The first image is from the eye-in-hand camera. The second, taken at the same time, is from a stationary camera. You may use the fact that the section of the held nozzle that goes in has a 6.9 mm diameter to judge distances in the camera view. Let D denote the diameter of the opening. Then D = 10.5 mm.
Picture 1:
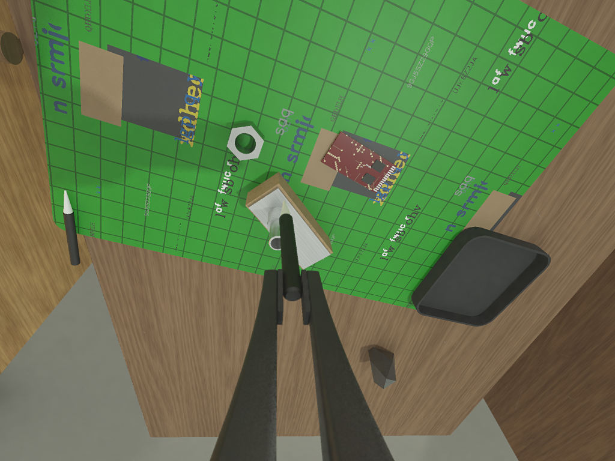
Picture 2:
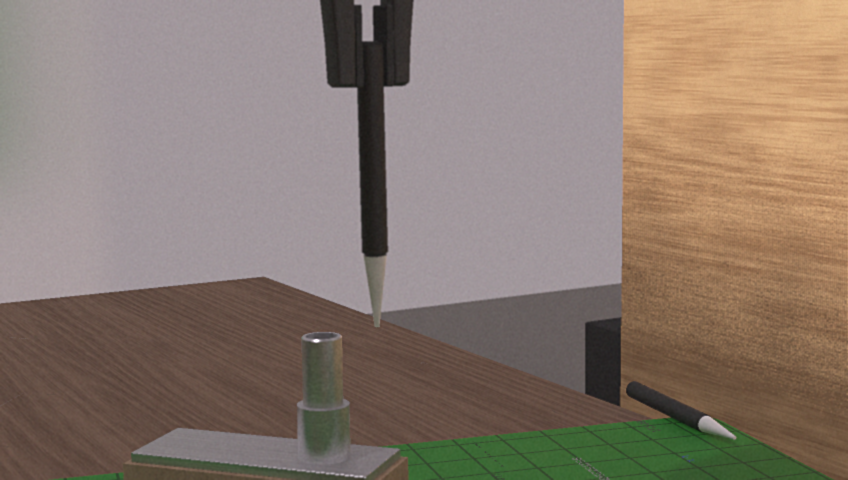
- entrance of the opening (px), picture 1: (277, 243)
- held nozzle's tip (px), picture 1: (284, 201)
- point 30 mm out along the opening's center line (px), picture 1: (277, 270)
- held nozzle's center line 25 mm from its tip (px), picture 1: (286, 221)
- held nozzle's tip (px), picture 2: (377, 326)
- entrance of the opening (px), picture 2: (321, 335)
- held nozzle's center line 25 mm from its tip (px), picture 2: (374, 243)
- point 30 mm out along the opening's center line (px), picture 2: (319, 244)
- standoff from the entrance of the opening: 10.4 mm
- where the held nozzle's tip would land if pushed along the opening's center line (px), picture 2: (377, 361)
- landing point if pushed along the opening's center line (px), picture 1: (284, 194)

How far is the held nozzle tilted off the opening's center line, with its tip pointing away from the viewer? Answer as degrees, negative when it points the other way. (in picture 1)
1

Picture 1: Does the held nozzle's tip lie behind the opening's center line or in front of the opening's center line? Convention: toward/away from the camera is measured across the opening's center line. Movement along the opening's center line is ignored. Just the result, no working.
in front

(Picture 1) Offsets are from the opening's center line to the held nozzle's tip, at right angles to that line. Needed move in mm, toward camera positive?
-40.5 mm

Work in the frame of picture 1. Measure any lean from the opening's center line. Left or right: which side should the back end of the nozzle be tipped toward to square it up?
Left

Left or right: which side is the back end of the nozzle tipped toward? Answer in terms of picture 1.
Right

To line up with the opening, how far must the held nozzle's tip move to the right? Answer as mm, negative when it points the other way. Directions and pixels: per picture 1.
-4.8

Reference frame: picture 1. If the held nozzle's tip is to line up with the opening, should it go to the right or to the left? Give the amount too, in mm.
4.8 mm left
